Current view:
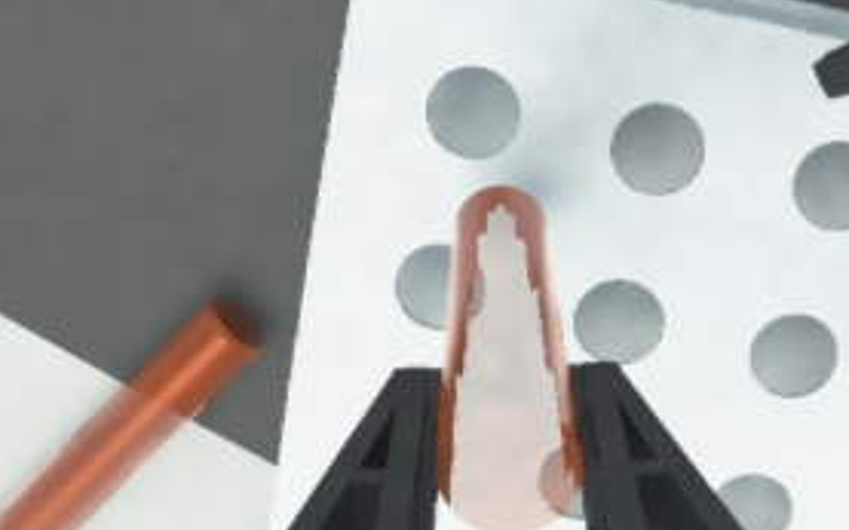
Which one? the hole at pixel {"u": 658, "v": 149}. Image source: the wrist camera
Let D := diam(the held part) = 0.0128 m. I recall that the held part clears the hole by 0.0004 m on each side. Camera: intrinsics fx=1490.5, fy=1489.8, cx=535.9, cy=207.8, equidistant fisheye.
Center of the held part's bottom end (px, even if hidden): (500, 229)
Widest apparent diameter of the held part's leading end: 84 px
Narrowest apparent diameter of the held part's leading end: 81 px
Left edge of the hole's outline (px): (610, 149)
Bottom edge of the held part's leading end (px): (500, 269)
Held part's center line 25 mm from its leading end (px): (502, 284)
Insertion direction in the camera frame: [0.04, -0.28, 0.96]
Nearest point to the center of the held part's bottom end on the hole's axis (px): (661, 170)
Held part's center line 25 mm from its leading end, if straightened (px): (487, 289)
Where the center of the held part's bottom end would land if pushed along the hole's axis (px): (505, 205)
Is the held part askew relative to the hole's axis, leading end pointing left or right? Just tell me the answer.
Left
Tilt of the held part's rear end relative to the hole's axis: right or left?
Right
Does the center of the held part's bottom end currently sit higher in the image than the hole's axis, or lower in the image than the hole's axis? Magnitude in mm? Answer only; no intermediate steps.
8.4 mm lower
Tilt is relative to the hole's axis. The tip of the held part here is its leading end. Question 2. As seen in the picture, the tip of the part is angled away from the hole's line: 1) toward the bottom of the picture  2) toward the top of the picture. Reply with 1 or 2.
1
